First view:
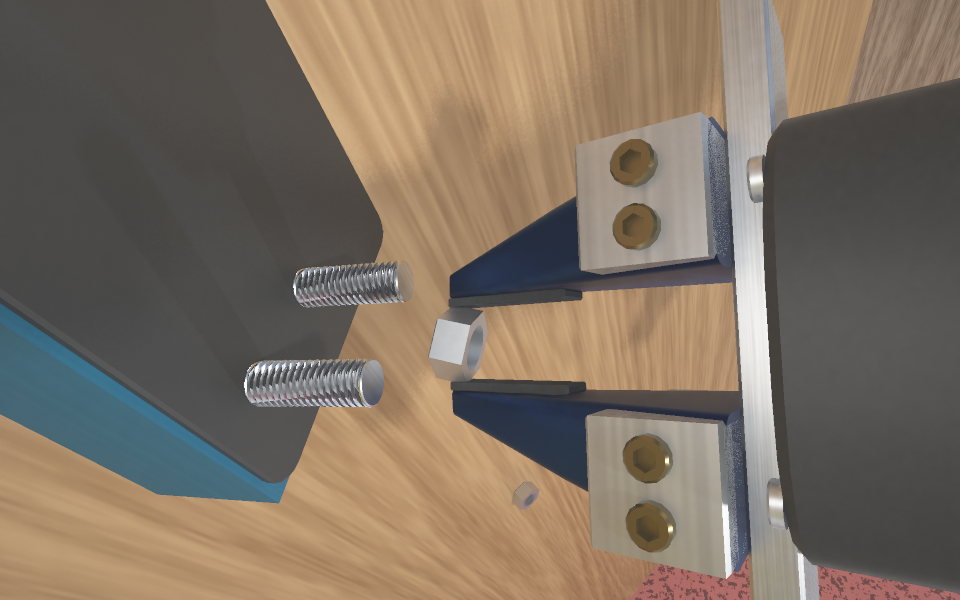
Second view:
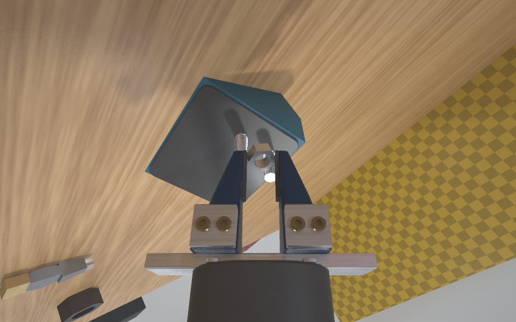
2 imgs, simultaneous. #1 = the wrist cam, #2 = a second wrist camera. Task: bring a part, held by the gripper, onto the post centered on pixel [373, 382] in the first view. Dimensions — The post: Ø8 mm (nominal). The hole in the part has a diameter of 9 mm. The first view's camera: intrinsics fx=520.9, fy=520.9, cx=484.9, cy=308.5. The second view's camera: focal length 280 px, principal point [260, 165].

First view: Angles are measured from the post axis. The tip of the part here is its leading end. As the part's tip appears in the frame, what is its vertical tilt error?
Tip tilted up
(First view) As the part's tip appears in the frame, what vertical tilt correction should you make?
Tip tilted down
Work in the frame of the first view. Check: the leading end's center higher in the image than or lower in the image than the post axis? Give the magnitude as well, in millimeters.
higher, 7 mm
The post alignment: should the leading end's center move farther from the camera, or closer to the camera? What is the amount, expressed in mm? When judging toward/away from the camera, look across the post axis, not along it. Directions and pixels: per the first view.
closer, 21 mm
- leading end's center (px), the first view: [443, 340]
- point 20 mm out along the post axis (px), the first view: [493, 382]
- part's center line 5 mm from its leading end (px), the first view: [466, 345]
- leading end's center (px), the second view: [259, 153]
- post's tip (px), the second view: [270, 177]
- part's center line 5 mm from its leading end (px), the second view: [261, 158]
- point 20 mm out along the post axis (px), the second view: [271, 203]
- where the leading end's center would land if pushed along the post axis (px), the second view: [259, 148]
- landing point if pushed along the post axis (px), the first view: [425, 341]
